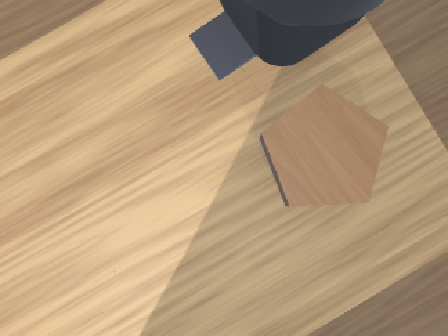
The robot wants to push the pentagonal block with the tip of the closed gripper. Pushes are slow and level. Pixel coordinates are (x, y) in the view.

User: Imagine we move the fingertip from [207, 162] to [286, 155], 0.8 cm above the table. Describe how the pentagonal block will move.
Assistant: It slides along with almost no turn.
